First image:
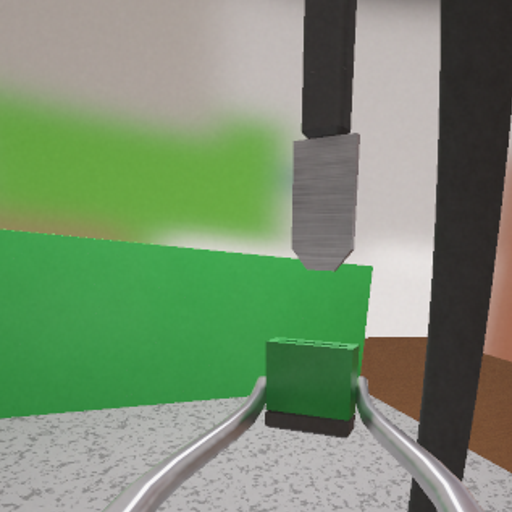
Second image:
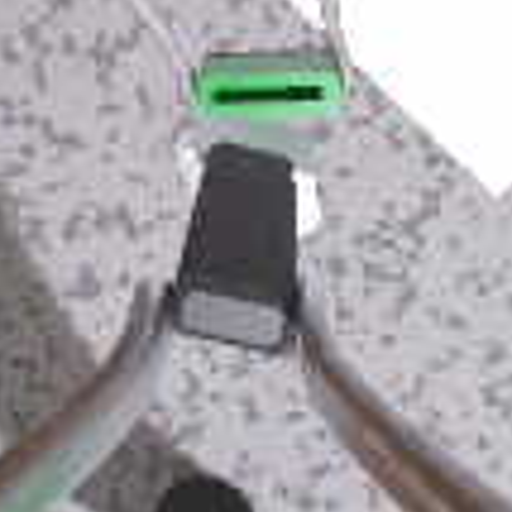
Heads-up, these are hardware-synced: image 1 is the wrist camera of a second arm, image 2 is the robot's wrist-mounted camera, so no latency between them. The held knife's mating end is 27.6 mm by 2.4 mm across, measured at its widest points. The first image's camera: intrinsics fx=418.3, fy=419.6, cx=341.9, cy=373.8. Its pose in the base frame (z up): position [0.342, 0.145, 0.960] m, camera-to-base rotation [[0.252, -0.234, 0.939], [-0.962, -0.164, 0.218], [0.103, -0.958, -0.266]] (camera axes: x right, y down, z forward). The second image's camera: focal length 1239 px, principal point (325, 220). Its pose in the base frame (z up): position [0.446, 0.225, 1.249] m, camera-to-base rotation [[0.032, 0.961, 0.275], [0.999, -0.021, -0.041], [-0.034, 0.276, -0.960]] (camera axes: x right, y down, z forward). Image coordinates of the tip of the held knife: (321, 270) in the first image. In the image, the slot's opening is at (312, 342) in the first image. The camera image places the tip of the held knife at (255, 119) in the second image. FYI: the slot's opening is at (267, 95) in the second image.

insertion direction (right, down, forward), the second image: [-0.03, -0.29, 0.96]
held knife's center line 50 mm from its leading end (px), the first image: (325, 129)
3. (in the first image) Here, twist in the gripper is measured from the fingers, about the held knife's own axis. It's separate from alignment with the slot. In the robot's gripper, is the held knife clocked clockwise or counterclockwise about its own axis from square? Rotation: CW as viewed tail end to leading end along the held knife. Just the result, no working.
clockwise
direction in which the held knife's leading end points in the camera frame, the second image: [-0.03, -0.29, 0.96]
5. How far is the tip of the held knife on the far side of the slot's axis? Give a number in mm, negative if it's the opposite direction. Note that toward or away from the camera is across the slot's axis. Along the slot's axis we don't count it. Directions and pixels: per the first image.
-0.6
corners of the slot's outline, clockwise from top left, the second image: (212, 90), (321, 86), (322, 99), (213, 103)
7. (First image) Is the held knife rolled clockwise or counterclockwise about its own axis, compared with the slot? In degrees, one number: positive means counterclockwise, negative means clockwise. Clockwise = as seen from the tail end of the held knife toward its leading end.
-16
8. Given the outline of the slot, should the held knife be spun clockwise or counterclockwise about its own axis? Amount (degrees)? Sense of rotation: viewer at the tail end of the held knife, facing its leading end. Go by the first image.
counterclockwise, 16 deg
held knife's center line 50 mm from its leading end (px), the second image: (249, 172)
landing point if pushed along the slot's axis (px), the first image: (318, 343)
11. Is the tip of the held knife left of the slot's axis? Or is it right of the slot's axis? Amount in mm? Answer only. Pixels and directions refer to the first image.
right, 2.3 mm
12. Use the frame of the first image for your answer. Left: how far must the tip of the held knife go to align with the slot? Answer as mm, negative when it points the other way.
2.3
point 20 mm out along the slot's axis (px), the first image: (314, 293)
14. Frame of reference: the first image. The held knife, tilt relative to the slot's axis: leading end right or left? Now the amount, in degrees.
0 deg
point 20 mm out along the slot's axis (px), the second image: (266, 110)
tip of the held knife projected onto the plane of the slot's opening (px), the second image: (258, 95)
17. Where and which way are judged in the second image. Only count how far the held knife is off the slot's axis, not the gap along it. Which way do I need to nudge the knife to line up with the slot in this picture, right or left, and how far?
Right, 2.4 mm
